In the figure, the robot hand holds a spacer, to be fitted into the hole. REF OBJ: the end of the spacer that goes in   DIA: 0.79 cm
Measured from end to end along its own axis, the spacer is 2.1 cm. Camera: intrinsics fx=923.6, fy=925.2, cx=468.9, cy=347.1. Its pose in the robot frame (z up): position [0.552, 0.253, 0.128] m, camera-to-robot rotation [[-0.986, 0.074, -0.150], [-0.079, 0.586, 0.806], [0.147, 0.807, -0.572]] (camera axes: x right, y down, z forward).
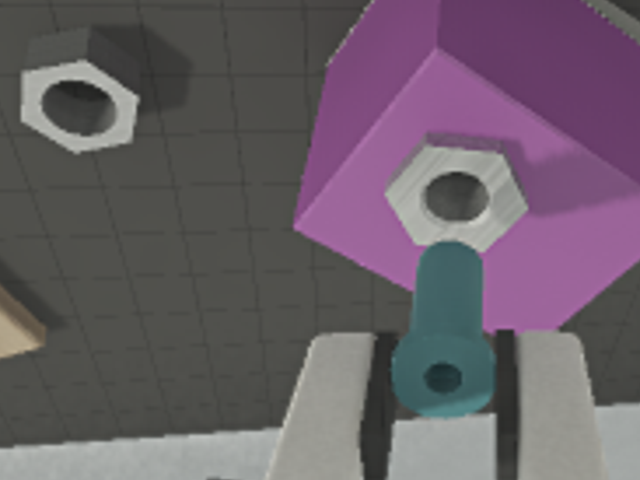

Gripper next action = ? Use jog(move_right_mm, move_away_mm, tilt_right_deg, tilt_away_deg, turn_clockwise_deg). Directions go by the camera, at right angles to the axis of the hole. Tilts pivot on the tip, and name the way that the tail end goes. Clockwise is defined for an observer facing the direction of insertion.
jog(0.4, -1.3, 1, 12, 0)
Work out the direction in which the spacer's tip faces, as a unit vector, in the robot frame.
[-0.18, 0.31, -0.93]
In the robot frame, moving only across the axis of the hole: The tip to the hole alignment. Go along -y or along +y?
-y
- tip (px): [450, 269]
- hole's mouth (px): [456, 201]
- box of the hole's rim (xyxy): [424, 175, 489, 226]
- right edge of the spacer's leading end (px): [483, 270]
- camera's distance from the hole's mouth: 11.8 cm
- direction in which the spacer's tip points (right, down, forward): [0.02, -0.58, 0.81]
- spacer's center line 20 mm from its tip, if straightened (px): [444, 399]
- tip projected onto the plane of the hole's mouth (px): [452, 209]
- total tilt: 12 deg
